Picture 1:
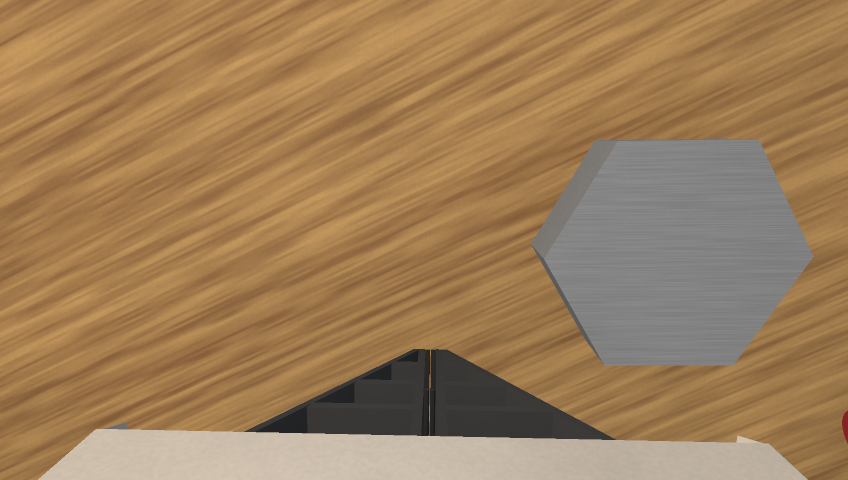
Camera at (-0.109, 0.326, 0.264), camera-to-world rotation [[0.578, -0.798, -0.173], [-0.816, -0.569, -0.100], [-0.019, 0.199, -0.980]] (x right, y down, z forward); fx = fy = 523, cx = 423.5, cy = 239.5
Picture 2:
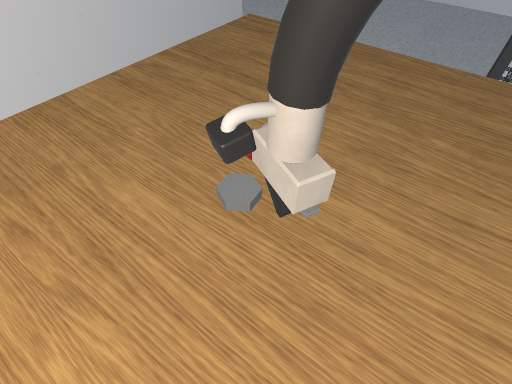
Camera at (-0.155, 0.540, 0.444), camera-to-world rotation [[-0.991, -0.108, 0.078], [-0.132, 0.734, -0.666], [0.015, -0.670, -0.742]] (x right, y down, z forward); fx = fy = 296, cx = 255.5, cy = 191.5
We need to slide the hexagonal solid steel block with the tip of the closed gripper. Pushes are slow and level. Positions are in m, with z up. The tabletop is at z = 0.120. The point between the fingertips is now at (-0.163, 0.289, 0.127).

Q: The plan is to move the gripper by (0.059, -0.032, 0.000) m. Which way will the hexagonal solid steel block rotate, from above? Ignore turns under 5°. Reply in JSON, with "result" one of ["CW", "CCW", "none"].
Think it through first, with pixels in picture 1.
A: The push goes from (430, 373) to (655, 272).
In picture 1, it goes mostly right.
The center of mass is at (662, 249).
The push's line passes below the center of mass.
Pushing right, below the center of mass, turns it counterclockwise.
Answer: {"result": "CCW"}
